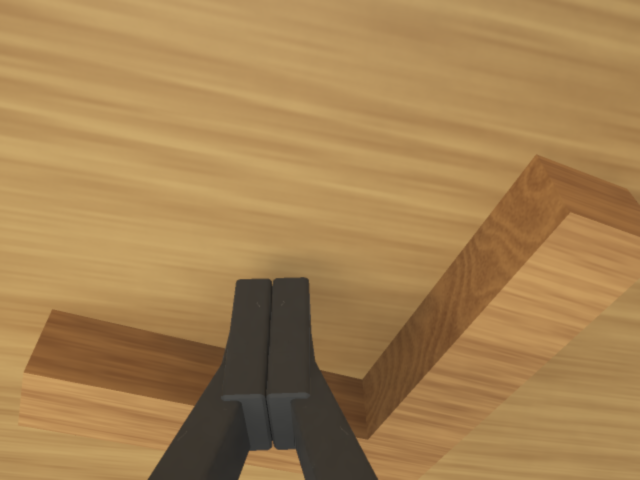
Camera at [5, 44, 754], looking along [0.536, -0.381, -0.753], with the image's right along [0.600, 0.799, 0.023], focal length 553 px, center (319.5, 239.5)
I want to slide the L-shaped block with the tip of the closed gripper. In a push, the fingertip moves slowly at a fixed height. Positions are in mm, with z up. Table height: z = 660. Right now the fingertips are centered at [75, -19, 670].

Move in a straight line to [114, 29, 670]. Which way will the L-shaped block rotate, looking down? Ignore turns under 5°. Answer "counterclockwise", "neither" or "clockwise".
clockwise
